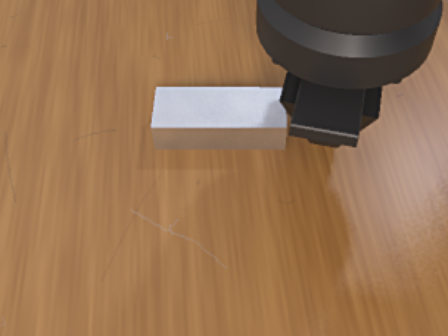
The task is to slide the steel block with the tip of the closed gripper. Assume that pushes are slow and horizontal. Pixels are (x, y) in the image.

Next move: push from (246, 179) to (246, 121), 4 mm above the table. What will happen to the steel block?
It slides, and turns counterclockwise by about 45° (seen from above).
